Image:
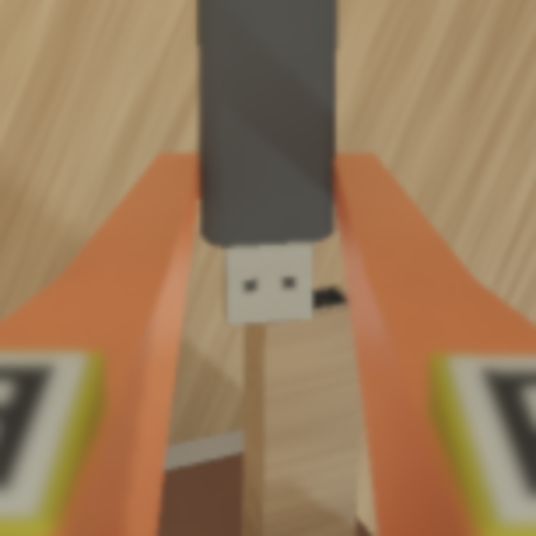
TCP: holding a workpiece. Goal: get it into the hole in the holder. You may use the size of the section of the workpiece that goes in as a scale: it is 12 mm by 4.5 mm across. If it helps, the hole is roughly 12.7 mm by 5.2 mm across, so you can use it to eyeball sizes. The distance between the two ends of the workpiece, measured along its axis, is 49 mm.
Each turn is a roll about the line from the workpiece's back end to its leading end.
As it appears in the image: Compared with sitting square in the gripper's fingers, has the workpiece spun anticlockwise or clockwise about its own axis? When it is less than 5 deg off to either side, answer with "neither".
Anticlockwise
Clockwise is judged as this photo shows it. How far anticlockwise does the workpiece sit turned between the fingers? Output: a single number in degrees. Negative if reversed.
11
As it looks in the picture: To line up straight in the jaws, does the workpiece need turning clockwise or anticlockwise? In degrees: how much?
Clockwise, 11 deg
